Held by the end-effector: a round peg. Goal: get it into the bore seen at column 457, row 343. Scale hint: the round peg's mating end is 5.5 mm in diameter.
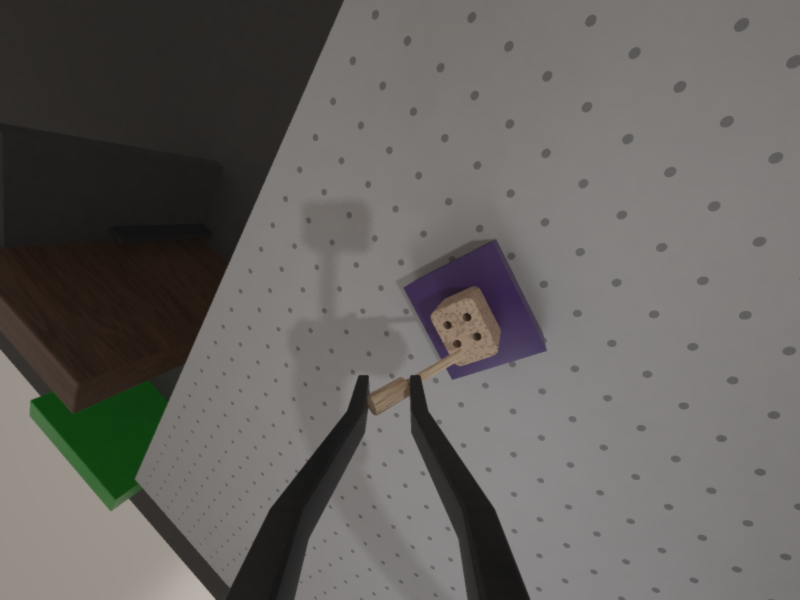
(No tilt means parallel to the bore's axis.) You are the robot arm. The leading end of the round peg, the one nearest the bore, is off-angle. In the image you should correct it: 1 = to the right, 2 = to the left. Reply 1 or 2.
2
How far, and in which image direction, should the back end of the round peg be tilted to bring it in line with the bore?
27° to the right
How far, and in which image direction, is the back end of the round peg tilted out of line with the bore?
27° to the left
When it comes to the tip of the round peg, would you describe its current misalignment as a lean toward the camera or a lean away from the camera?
Toward
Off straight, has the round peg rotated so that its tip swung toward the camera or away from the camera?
Toward the camera
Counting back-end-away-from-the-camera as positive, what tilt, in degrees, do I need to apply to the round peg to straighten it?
-19 degrees
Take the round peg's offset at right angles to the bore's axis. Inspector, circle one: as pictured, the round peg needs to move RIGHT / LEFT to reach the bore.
Left
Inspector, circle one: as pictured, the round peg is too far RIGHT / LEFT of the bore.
Right
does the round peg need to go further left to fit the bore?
yes
